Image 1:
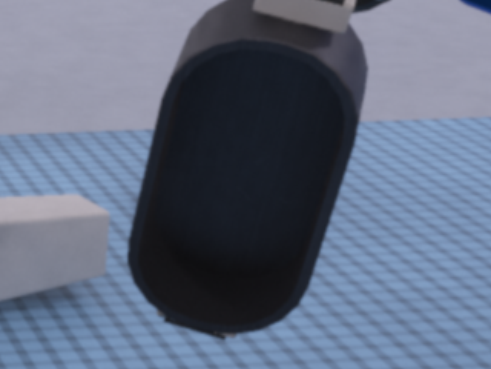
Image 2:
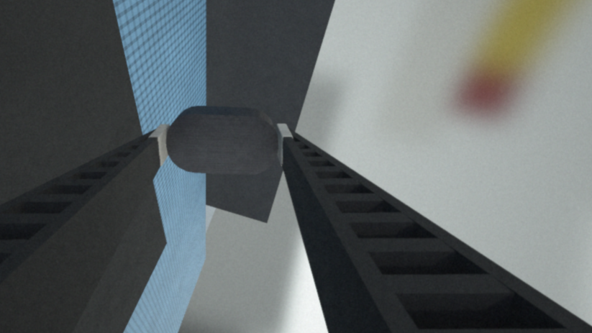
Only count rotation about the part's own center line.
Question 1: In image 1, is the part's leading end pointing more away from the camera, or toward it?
toward
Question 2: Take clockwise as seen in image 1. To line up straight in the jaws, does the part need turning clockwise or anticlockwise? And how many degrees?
2.6 degrees clockwise
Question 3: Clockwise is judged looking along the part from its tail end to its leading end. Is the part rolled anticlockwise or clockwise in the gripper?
clockwise
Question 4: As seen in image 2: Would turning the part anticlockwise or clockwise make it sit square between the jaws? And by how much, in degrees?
2.6 degrees anticlockwise
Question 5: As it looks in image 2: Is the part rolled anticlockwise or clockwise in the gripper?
clockwise
